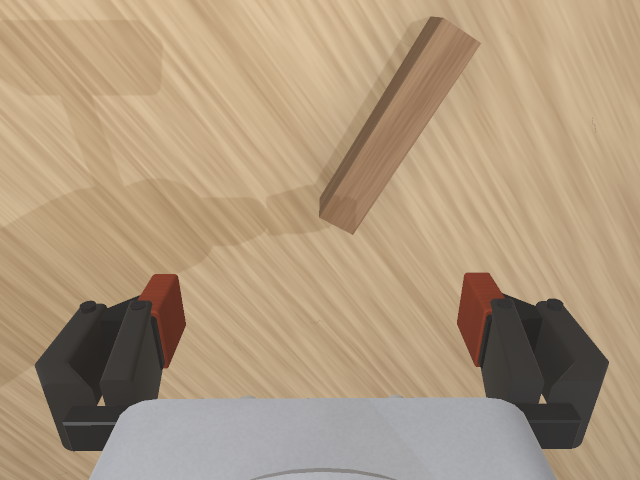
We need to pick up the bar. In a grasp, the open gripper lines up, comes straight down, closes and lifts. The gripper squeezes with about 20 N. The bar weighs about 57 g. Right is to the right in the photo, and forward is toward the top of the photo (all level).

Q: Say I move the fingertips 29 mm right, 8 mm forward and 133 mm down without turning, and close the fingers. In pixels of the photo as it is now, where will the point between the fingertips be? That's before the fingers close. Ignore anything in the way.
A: (369, 162)

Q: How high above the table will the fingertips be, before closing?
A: 21 mm

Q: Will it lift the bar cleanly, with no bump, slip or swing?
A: Yes

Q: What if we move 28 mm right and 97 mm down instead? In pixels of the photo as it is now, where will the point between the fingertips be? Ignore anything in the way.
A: (372, 198)

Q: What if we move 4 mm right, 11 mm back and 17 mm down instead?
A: (332, 299)

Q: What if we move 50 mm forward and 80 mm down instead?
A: (320, 108)

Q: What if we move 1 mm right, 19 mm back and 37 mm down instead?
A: (323, 288)
